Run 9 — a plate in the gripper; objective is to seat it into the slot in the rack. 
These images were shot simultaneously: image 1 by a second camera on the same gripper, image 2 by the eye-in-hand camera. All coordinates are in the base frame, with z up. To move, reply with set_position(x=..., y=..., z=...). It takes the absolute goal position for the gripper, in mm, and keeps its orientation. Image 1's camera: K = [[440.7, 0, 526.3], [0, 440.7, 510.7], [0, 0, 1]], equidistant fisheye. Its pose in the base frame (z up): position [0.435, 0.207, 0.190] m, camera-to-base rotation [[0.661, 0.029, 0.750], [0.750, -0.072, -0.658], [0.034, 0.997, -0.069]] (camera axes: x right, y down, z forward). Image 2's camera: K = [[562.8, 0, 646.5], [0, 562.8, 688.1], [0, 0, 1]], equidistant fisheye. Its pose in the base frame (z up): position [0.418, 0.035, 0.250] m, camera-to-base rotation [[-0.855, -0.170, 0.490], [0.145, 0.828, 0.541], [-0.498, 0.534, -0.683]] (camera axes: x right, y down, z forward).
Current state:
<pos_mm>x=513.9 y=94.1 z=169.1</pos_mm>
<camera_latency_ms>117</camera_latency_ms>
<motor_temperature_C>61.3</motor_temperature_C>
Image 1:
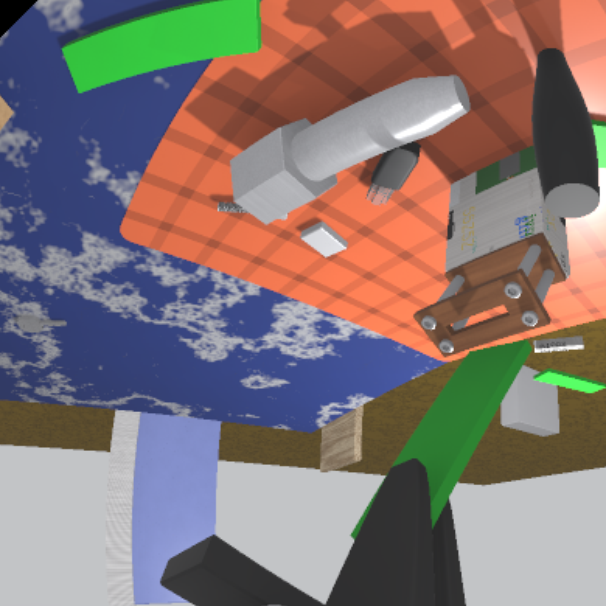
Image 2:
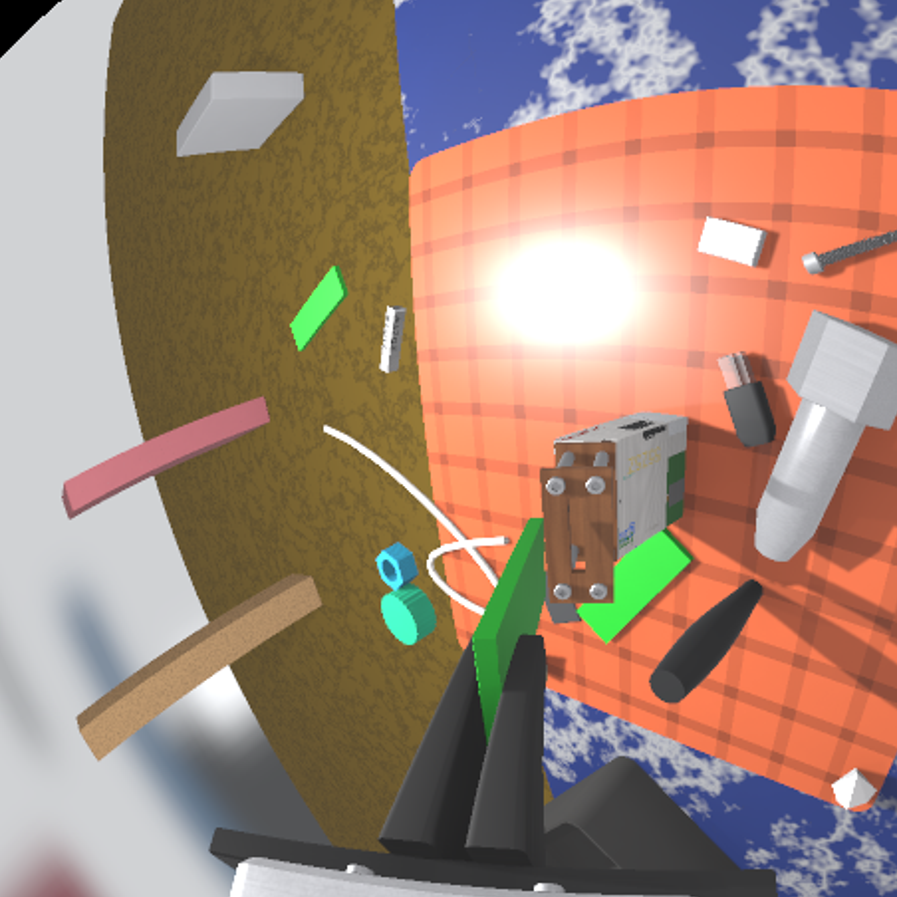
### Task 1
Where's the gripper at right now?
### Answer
x=513.9 y=94.1 z=169.1
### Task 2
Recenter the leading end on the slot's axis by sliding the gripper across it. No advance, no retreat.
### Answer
set_position(x=501.7, y=91.3, z=162.3)
